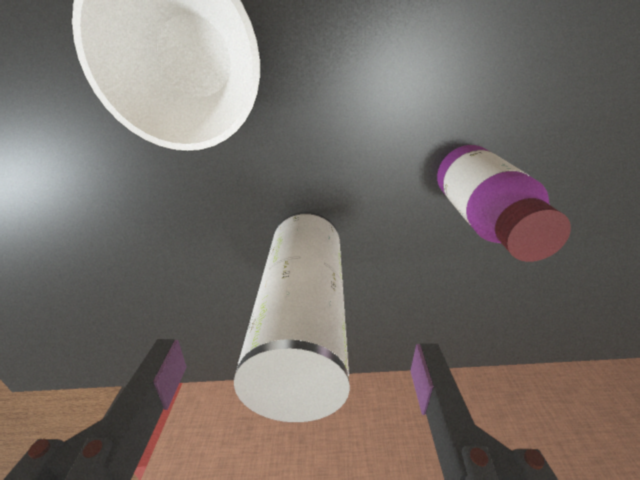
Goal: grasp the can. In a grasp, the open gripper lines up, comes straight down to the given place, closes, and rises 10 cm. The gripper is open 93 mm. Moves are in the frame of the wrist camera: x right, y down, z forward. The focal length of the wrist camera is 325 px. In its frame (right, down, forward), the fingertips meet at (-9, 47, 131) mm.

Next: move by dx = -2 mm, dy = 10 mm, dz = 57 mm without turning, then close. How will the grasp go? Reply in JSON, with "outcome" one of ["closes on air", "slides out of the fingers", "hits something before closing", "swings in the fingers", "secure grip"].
{"outcome": "secure grip"}

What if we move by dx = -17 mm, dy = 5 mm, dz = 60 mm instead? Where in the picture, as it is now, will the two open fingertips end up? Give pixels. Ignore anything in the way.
(196, 327) and (354, 329)

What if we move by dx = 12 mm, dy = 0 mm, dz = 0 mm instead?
(213, 353) and (443, 357)

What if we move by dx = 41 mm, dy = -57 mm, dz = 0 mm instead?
(283, 213) and (514, 216)

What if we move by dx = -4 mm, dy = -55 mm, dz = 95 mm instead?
(234, 226) and (367, 228)

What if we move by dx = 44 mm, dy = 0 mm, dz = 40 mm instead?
(297, 326) and (474, 329)

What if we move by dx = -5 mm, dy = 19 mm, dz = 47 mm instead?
(209, 358) and (378, 361)

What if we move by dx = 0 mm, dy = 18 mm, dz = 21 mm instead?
(201, 375) and (400, 379)
